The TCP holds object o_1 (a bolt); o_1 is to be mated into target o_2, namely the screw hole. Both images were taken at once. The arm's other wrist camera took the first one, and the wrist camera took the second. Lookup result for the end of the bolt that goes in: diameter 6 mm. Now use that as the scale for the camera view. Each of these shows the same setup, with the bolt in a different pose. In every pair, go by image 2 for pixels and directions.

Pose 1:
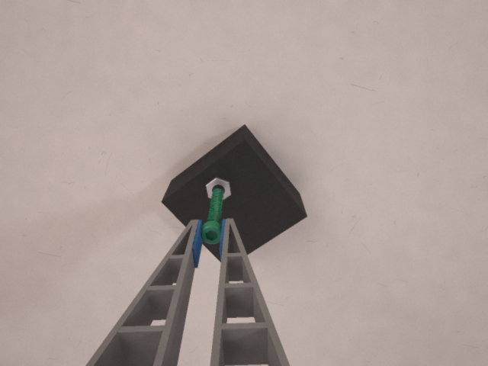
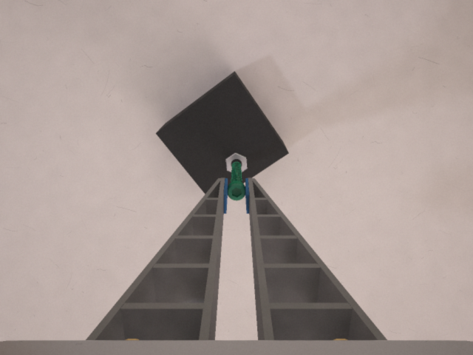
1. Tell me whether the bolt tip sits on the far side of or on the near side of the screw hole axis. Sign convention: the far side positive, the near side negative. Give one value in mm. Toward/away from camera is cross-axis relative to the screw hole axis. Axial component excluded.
0.0

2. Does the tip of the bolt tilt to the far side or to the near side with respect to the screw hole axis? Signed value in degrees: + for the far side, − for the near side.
0
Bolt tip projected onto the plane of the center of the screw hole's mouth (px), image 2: (236, 164)
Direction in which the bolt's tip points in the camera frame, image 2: [0.00, -0.35, 0.94]

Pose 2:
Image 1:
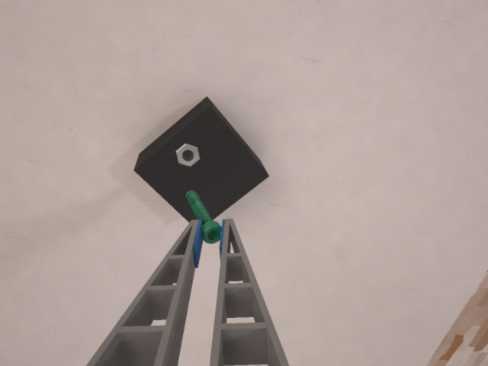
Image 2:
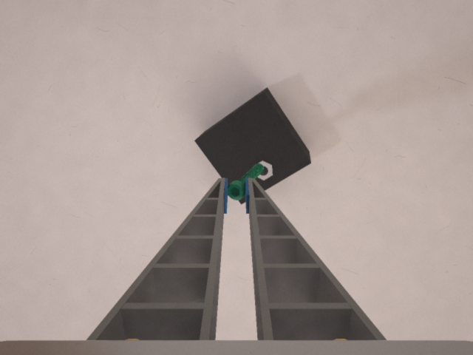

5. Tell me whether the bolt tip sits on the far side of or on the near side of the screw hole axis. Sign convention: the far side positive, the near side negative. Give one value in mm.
-11.3
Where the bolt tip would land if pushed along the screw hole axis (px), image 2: (263, 154)
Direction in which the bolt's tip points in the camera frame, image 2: [0.35, -0.32, 0.88]

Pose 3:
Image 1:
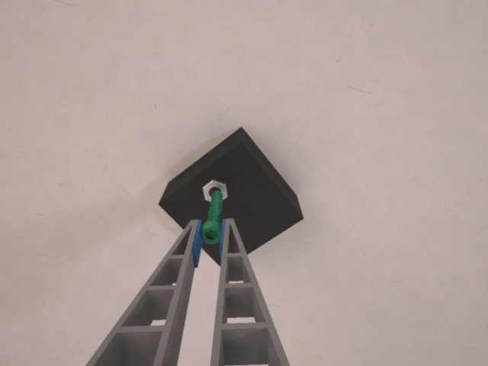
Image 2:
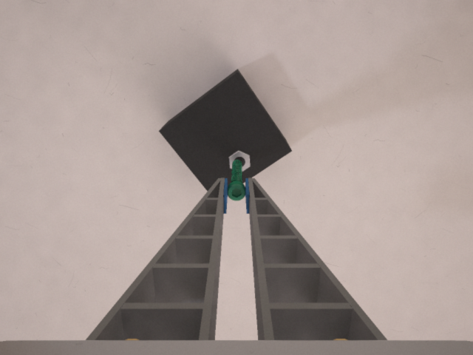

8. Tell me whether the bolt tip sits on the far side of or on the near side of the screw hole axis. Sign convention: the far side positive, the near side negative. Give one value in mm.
0.0

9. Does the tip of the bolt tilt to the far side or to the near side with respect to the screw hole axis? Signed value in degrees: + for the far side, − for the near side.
-2
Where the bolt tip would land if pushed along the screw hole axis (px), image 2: (237, 162)
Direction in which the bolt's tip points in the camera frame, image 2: [0.01, -0.39, 0.92]

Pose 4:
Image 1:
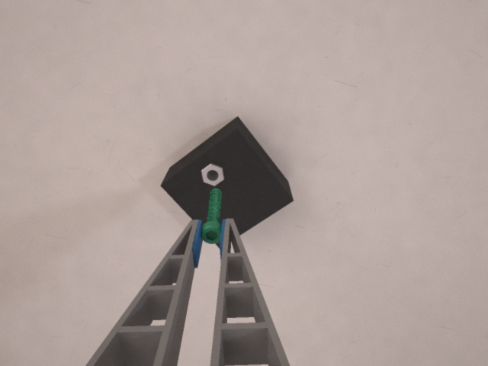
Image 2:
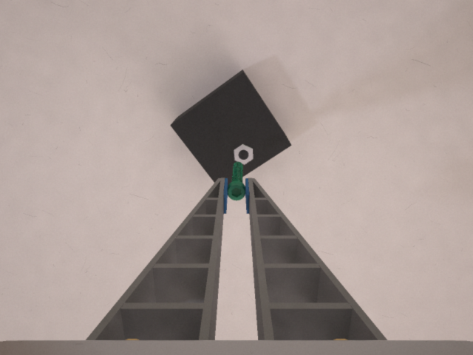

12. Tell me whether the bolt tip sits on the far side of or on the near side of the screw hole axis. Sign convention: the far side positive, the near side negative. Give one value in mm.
-0.3

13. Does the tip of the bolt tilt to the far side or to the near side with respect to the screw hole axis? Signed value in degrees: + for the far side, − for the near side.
0
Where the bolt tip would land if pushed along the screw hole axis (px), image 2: (238, 154)
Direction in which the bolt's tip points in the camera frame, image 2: [0.03, -0.35, 0.94]

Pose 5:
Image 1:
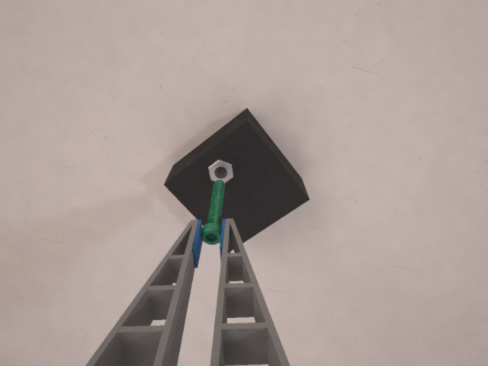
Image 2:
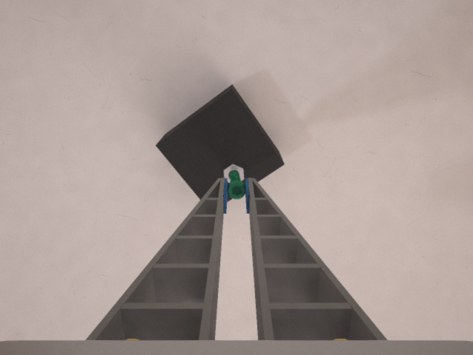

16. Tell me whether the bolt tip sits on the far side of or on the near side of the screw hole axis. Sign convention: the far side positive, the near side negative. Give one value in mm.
-3.2

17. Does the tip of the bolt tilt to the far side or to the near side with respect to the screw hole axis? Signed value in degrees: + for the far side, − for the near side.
9
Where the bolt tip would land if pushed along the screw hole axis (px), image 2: (234, 170)
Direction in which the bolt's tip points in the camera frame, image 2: [-0.03, -0.20, 0.98]
